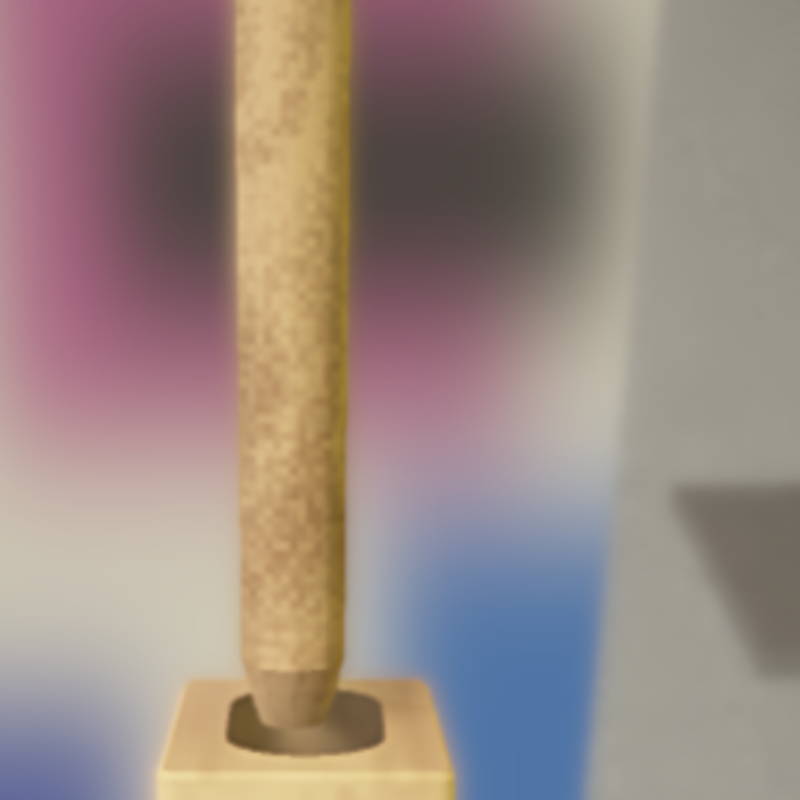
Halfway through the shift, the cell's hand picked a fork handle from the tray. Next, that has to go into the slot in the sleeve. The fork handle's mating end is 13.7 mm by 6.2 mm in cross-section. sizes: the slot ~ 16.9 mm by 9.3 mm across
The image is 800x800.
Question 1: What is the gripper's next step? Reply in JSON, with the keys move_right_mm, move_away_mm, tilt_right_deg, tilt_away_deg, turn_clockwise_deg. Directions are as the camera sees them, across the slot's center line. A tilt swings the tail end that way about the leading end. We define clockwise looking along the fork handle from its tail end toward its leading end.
{"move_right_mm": 0.7, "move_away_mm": -0.6, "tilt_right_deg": 0, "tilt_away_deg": 0, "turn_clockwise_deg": 0}
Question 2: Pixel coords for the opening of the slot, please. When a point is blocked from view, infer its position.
[305, 719]
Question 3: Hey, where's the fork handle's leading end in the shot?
[293, 711]
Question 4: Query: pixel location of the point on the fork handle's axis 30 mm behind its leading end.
[293, 182]
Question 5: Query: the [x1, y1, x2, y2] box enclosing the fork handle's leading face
[261, 695, 324, 728]
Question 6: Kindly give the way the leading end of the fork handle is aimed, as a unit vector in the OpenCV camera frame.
[0.00, 0.96, 0.27]
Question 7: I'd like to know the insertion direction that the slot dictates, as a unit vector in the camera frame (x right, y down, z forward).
[0.00, 0.96, 0.27]
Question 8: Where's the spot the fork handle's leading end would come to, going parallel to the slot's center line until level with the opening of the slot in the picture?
[293, 717]
